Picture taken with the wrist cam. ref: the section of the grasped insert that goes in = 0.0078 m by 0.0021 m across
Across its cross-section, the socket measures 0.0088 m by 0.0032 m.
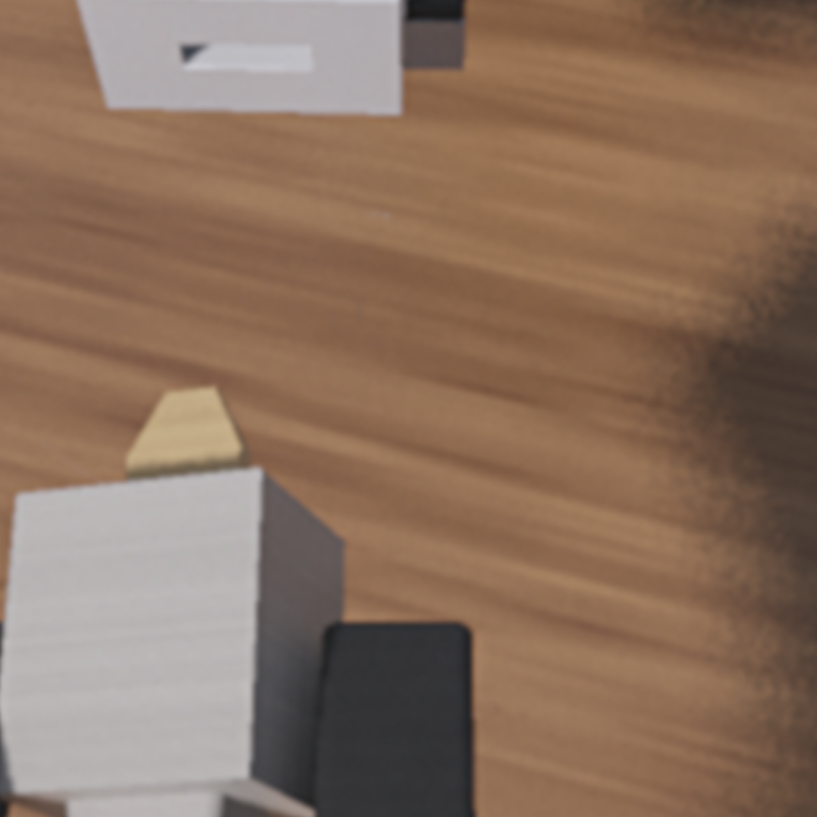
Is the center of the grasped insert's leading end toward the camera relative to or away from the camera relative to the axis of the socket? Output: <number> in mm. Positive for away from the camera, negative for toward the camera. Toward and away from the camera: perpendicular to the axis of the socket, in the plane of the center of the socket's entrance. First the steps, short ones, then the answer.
Tip at (193, 393), socket at (246, 57)
Gap along the axis ≈ 25.0 mm
Pushed straight in, it lands at (219, 58)
Its miss has a component of 3.2 px away from the camera
Scale that way ≈ 7.06 px/mm
Offset = 3.2 / 7.06 = 0.5 mm
Answer: +0.5

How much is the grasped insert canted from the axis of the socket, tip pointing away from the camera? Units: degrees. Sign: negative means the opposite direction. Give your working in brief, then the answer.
Tip at (193, 393)
20 mm back along its center line: (176, 699)
If it were straight, that would be at (169, 700)
The difference has a component of 1.1 px toward the camera
At about 3.65 px/mm, that's 1.1 / 3.65 = 0.3 mm
Its tail end leans asin(0.3 / 20) = 1° that way, so its tip points away from the camera
Answer: +1

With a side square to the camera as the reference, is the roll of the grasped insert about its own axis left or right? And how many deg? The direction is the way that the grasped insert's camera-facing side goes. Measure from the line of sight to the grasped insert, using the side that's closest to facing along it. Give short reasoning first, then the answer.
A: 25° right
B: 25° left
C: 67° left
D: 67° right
Across its tip, its midline runs from (169, 395) to (217, 390)
Square to the camera, that would run from (166, 391) to (219, 394)
So it's rolled about 25° left
Answer: B

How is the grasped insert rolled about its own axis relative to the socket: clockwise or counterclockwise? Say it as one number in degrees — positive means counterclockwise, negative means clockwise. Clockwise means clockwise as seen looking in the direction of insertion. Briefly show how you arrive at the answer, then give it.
Across its tip, its midline runs from (169, 395) to (217, 390)
Matched to the socket, that would run from (167, 392) to (219, 393)
So it's rolled about 18° counterclockwise
Answer: +18

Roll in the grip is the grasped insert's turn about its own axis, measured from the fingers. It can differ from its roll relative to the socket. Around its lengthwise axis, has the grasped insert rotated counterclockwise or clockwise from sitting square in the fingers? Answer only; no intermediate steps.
Counterclockwise

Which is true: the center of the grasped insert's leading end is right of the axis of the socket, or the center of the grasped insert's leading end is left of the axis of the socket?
Left

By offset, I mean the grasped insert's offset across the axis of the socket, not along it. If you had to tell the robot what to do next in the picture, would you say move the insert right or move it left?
I'd say move it right.

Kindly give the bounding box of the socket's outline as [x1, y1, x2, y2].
[180, 44, 310, 70]

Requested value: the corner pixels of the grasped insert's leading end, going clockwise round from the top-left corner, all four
(166, 393), (214, 387), (220, 392), (172, 398)

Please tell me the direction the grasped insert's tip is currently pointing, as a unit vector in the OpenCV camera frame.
[0.00, -0.90, 0.43]

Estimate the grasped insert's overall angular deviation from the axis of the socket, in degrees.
1°
